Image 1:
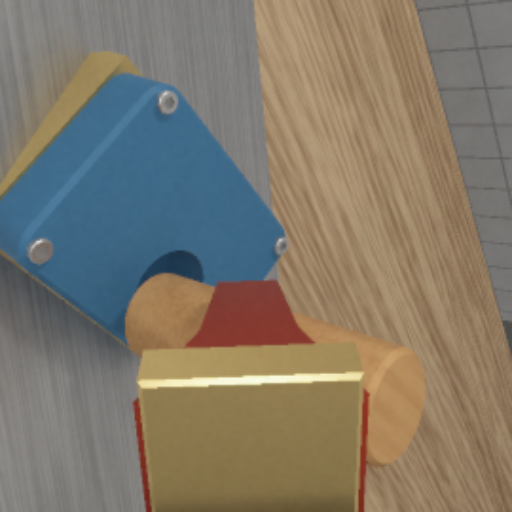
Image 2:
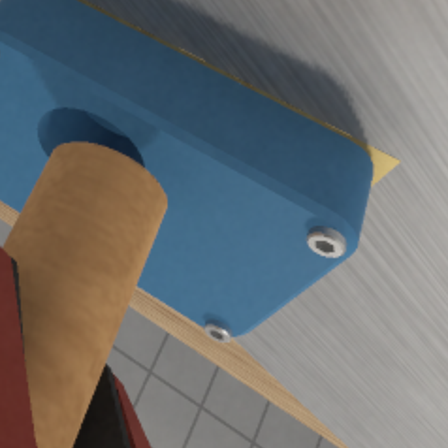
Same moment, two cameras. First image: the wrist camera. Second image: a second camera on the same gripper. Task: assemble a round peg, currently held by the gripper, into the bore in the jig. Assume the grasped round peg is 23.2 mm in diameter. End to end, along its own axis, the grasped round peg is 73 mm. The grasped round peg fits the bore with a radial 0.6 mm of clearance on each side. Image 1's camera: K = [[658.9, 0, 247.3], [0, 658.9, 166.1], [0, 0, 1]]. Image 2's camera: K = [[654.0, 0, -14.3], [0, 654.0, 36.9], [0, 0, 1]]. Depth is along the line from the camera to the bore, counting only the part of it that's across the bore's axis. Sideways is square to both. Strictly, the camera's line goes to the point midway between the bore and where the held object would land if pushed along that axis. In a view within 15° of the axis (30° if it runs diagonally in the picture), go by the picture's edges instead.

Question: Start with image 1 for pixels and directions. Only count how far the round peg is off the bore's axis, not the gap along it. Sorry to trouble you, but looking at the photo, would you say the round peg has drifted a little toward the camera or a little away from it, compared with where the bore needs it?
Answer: toward
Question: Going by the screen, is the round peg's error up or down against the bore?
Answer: The error is down on the screen.
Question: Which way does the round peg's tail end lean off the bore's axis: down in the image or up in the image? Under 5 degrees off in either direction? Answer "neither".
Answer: up
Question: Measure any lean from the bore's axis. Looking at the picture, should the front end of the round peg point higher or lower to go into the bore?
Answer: higher
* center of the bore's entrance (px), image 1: (170, 290)
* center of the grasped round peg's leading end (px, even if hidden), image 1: (157, 314)
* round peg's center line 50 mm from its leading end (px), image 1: (304, 371)
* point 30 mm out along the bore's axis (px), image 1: (240, 336)
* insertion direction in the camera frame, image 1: [-0.67, -0.26, 0.69]
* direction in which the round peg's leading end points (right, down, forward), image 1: [-0.73, -0.09, 0.68]
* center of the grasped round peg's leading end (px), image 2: (109, 176)
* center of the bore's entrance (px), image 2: (89, 152)
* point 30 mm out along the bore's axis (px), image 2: (18, 269)
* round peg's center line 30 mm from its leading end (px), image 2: (40, 325)
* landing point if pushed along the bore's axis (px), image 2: (126, 147)
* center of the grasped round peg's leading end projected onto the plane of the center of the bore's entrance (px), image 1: (141, 303)
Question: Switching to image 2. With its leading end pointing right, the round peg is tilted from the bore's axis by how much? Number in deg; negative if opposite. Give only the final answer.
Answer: -4.2
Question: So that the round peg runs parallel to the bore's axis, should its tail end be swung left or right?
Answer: left
